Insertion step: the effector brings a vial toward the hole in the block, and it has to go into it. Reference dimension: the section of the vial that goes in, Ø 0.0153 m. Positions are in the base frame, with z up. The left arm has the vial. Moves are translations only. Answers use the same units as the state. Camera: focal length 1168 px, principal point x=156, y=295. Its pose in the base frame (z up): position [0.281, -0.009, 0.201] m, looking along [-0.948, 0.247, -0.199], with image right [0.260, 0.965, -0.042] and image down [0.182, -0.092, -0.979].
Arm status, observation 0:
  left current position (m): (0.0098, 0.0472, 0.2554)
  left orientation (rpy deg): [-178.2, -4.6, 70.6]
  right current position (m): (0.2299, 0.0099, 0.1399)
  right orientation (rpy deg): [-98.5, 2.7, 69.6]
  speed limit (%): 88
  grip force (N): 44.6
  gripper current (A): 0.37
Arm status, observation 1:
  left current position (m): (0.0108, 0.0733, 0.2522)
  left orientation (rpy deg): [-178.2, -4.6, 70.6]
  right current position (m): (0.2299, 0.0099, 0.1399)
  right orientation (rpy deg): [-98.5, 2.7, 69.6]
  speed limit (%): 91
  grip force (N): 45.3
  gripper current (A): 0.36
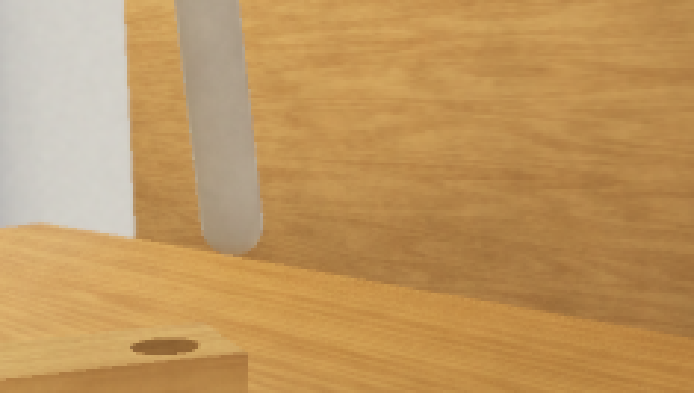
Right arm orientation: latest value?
[-98.5, 2.7, 69.6]
